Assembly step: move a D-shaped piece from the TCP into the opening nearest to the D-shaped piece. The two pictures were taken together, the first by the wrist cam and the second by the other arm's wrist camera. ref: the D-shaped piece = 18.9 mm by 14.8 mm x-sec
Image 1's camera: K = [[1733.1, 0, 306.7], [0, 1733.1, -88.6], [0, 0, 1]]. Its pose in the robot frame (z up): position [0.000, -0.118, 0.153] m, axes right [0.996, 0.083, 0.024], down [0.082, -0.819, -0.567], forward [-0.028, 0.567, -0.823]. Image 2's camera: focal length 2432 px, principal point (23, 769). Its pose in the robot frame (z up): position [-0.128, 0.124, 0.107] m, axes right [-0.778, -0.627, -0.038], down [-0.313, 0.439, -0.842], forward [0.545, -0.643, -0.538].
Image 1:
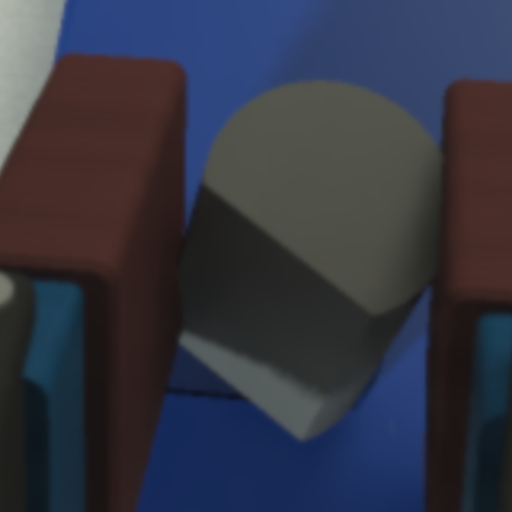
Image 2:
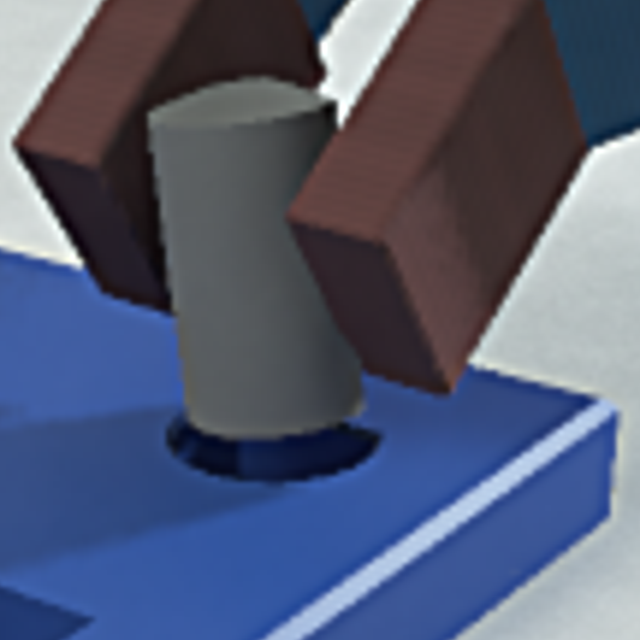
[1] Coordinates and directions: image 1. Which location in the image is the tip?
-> (267, 336)
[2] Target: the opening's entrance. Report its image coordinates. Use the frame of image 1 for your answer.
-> (267, 329)
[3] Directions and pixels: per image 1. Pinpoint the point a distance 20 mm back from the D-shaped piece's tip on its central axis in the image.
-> (307, 248)
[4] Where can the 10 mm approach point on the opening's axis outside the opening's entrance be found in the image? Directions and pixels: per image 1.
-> (267, 285)
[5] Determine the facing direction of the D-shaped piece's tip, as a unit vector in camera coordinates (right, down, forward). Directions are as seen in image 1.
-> [-0.17, 0.54, 0.82]
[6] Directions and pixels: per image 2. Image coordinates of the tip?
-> (281, 403)
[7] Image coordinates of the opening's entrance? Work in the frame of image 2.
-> (272, 436)
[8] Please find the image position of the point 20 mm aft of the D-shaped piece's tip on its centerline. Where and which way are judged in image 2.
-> (259, 206)
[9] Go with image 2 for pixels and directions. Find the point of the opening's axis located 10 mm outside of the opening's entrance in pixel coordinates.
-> (274, 342)
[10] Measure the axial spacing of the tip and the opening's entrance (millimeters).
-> 2.8 mm
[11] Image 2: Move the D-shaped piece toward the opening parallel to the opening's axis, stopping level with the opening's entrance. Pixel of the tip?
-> (281, 429)
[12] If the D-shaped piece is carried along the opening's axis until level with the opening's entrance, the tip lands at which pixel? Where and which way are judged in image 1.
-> (267, 348)
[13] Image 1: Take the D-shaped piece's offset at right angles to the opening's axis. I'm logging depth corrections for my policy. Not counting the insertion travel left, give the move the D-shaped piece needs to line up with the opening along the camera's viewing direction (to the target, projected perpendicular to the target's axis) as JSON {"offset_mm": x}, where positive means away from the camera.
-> {"offset_mm": 1.8}
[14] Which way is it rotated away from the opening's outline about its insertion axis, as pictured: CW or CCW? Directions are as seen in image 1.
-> CW
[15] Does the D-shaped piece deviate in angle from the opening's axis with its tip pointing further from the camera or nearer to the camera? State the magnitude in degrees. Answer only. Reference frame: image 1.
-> Further, 1°
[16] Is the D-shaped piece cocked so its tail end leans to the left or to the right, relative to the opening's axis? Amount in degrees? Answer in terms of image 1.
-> Right, 9°
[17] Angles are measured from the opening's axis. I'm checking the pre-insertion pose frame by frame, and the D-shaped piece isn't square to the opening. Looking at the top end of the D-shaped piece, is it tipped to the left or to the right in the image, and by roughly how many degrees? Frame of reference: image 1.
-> To the right, about 9°
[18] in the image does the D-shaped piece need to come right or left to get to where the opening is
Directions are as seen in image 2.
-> left
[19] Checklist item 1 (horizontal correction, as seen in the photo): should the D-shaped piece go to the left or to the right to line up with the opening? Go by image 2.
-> Left
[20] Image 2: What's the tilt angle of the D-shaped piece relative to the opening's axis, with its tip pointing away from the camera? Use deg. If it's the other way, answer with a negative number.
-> -5
